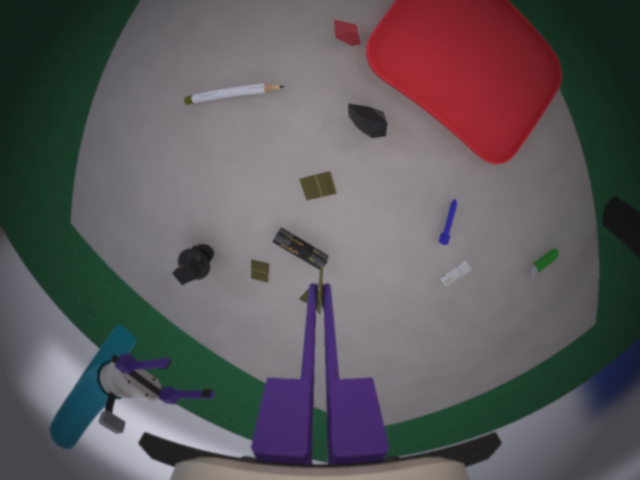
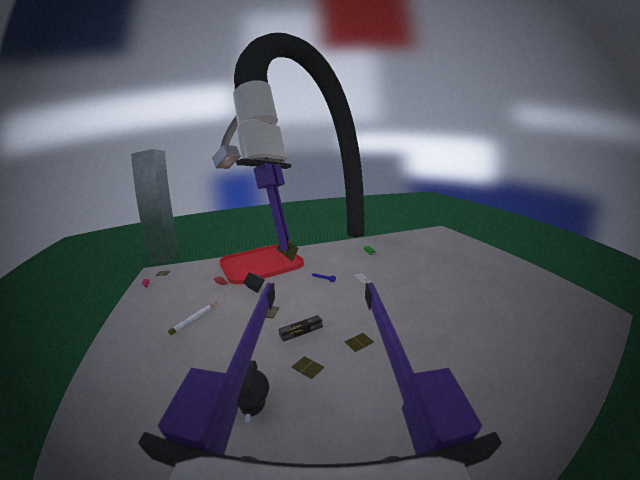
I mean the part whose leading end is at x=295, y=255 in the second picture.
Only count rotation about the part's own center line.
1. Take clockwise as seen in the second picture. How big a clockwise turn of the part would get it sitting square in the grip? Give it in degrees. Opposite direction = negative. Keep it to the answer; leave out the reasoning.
4

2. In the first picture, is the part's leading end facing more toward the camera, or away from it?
away

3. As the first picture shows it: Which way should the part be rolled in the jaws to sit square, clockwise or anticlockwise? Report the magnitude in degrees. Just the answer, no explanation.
anticlockwise, 4°

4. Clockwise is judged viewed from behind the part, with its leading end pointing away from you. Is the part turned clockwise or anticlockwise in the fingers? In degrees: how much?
clockwise, 4°

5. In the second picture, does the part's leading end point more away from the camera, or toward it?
toward
